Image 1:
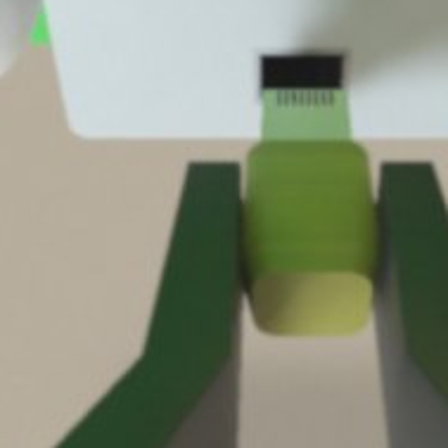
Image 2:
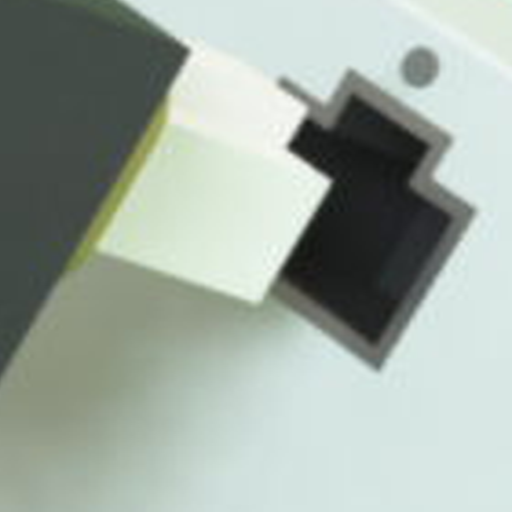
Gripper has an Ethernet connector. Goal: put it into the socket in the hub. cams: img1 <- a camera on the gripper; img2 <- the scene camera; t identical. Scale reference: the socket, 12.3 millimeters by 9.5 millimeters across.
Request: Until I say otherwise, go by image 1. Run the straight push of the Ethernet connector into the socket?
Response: Yes. It's lined up and straight, so slide it straight in.
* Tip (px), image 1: (304, 110)
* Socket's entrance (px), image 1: (301, 76)
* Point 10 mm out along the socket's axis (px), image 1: (302, 114)
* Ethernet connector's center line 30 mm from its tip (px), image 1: (309, 257)
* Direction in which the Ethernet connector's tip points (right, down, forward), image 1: [0.00, -0.70, 0.71]
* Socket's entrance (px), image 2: (329, 222)
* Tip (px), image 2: (216, 185)
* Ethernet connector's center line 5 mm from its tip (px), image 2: (154, 163)
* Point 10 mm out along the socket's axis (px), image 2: (211, 179)
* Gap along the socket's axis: 9.2 mm
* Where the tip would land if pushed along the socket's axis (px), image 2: (324, 224)
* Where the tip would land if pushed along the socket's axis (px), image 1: (302, 75)
